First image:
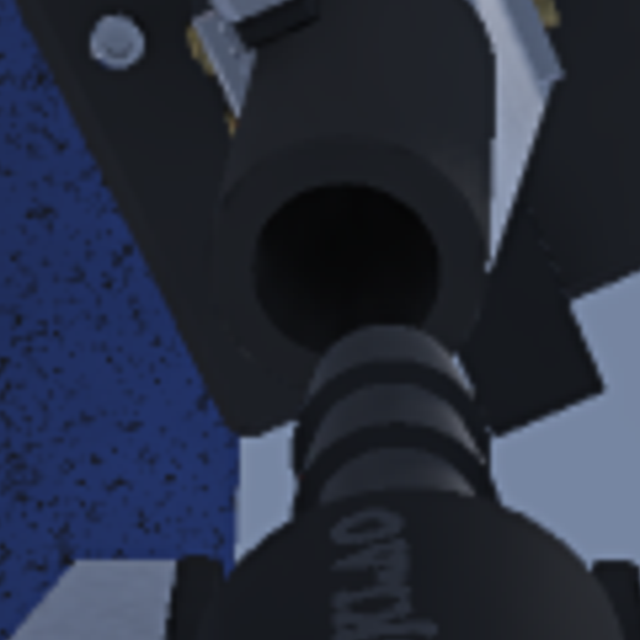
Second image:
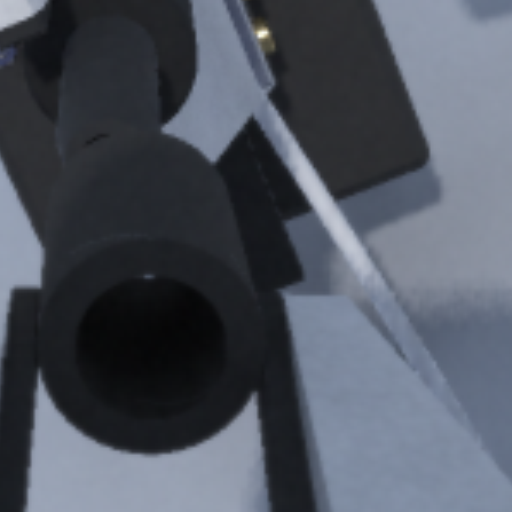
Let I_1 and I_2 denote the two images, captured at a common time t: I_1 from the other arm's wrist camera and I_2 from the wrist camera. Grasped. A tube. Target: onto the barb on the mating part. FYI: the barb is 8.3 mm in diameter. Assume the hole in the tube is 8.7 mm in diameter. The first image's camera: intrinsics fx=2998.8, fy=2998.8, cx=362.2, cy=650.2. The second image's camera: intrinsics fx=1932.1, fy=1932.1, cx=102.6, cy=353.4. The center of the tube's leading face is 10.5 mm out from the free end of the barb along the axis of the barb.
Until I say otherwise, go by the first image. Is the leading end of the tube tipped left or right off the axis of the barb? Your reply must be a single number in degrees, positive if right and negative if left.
-4.4
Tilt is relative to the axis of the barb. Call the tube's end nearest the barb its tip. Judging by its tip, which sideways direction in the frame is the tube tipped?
Left
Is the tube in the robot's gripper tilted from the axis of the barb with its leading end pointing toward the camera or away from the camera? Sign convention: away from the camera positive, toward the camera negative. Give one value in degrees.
2.6
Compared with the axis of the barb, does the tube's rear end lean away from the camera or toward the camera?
toward
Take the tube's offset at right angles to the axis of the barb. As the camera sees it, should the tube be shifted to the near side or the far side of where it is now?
the far side
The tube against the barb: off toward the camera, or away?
toward the camera
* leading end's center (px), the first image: (346, 272)
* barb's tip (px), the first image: (387, 394)
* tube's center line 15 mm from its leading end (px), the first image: (363, 155)
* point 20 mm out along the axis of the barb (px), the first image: (375, 239)
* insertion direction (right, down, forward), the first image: [0.02, 0.45, -0.89]
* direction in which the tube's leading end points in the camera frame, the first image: [-0.05, 0.50, -0.87]
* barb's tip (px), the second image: (107, 160)
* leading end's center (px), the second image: (139, 220)
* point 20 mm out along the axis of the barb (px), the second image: (105, 260)
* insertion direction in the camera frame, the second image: [0.01, -0.42, 0.91]
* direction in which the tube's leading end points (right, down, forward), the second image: [-0.01, -0.34, 0.94]
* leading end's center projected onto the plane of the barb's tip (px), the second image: (138, 170)
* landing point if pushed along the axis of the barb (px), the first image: (350, 356)
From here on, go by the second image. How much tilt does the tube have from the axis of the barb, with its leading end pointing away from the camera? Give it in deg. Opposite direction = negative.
5.0
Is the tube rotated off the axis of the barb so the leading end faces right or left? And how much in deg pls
left, 1.0°
